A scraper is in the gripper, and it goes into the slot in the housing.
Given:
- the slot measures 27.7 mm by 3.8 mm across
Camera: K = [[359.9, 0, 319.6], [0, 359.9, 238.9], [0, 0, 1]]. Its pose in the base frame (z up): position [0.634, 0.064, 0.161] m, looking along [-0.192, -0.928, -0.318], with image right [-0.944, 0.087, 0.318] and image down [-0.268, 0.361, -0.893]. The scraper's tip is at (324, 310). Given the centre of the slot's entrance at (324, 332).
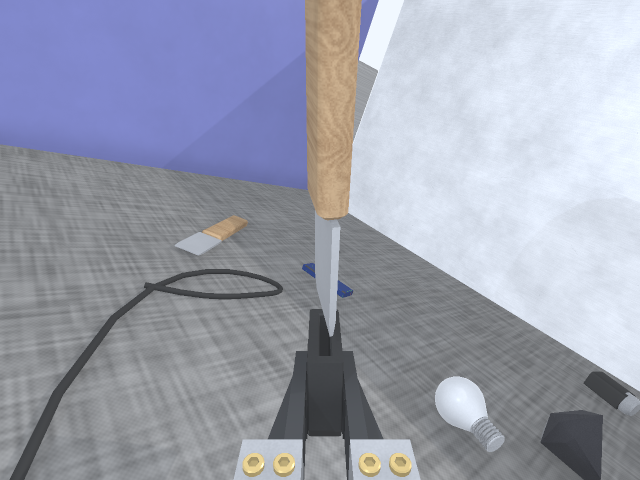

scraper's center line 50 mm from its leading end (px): (326, 195)
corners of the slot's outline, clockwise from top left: (319, 314), (328, 314), (330, 354), (319, 354)
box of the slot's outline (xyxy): [319, 314, 330, 354]
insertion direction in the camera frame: [0.00, 0.95, 0.31]
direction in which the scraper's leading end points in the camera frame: [-0.01, 0.81, 0.58]
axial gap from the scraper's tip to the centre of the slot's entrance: 8.2 mm
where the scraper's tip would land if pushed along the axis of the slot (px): (324, 329)
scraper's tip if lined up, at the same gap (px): (324, 313)

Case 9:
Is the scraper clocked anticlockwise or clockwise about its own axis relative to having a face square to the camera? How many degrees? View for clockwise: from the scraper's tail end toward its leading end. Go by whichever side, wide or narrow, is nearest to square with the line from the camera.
anticlockwise, 13 degrees

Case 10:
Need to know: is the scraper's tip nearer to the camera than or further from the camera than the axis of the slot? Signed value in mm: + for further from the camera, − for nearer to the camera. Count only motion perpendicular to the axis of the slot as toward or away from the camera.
2.4

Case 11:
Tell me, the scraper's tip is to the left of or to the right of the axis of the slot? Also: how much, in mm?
left, 0.2 mm

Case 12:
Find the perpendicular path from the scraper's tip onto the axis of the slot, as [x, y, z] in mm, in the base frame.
[0.1, 2.4, 0.1]

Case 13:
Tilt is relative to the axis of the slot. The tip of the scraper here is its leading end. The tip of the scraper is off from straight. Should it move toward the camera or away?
toward

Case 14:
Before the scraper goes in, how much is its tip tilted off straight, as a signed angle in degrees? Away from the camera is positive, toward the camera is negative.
+17°

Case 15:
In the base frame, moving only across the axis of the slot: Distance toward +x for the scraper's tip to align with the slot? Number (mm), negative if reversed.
0.1

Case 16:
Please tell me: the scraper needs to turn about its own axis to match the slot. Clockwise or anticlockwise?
clockwise

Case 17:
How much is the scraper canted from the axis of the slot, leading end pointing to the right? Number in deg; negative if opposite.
-1

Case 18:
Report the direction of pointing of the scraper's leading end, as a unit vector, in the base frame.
[-0.32, -0.25, -0.91]
